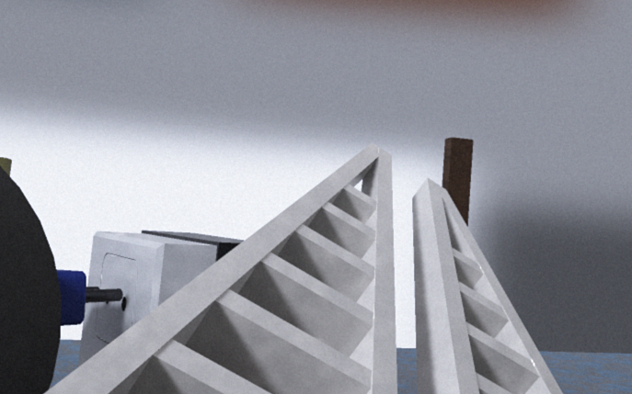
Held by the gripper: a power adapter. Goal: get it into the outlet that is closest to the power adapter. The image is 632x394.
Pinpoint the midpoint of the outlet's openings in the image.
(115, 300)
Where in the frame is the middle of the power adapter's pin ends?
(109, 293)
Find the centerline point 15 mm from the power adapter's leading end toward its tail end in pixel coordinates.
(67, 295)
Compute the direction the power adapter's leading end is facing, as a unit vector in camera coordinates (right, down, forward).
[0.73, 0.10, 0.68]
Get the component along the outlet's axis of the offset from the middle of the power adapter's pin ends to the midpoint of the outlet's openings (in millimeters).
4.0 mm
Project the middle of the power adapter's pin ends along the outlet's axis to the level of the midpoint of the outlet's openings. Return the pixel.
(120, 293)
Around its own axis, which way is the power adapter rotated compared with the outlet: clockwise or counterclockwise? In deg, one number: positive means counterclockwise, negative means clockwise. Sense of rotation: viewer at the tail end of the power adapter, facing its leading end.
+4.0
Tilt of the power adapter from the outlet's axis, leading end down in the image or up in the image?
Up
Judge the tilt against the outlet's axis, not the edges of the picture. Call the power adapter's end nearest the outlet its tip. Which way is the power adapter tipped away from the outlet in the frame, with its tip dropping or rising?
rising
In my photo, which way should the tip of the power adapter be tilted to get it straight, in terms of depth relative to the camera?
Toward the camera
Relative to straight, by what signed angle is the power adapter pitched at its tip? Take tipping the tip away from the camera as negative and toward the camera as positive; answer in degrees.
-6.1°
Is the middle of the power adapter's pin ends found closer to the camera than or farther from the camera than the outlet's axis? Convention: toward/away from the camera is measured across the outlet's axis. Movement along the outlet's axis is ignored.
Closer
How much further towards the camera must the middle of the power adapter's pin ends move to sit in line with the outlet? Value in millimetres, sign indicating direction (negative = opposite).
-5.0
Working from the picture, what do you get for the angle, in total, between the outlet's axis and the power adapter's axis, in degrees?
6.6°
